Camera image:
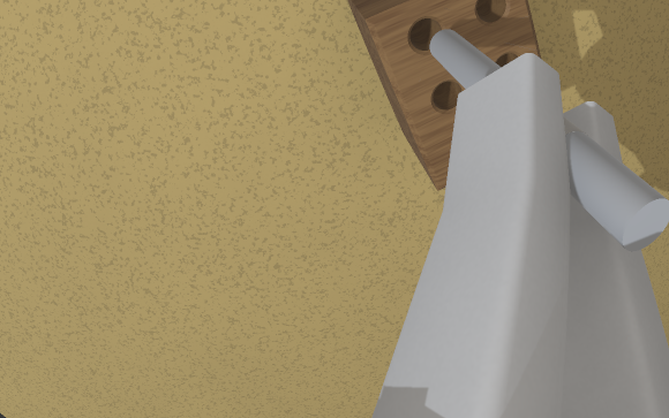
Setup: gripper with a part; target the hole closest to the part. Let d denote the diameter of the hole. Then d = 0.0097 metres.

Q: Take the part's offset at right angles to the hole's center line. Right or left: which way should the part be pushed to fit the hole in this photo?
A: It should be pushed to the left.

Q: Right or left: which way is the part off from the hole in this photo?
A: It's off to the right.
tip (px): x=444, y=44
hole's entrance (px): x=427, y=35
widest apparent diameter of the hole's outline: 34 px
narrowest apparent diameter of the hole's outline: 31 px
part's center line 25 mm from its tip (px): x=482, y=77
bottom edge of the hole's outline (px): x=428, y=51
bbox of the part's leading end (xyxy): [430, 29, 458, 58]
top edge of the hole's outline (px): x=426, y=19
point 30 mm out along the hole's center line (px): x=467, y=73
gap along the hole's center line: 8.4 mm
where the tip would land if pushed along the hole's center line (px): x=434, y=35
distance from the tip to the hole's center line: 2.1 mm
